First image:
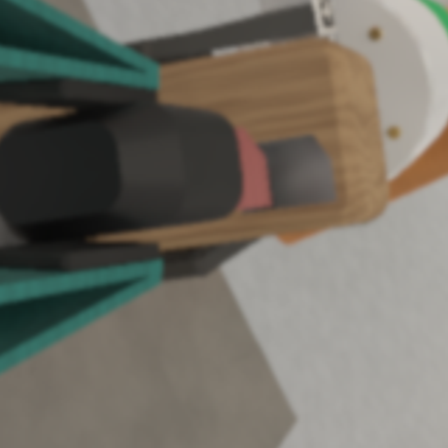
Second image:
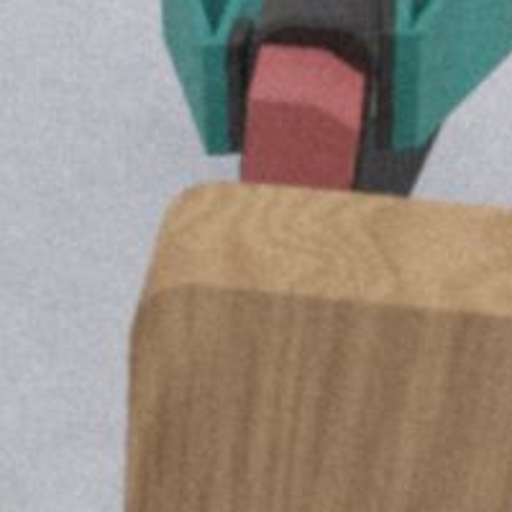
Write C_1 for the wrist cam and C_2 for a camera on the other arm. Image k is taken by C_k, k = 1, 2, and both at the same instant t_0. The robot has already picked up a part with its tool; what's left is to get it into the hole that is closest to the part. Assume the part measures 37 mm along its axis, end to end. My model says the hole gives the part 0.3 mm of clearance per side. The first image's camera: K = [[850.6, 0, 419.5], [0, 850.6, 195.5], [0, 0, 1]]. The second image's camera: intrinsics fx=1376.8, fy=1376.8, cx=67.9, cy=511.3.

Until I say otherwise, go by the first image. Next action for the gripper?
It's lined up and straight, so guide it straight in.
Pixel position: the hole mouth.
[284, 173]
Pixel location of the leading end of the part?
[212, 173]
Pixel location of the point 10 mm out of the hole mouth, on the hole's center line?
[262, 173]
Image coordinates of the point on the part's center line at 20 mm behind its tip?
[139, 173]
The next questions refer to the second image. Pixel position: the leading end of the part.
[296, 179]
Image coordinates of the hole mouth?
[275, 306]
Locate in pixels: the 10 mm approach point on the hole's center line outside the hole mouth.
[283, 255]
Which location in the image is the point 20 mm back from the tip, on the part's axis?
[308, 106]
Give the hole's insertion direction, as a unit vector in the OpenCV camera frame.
[-0.19, 0.64, -0.75]
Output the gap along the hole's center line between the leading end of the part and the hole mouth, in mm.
27.9
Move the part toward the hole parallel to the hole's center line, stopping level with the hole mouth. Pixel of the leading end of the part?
[275, 309]
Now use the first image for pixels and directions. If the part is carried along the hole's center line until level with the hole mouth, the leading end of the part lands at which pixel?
[282, 173]
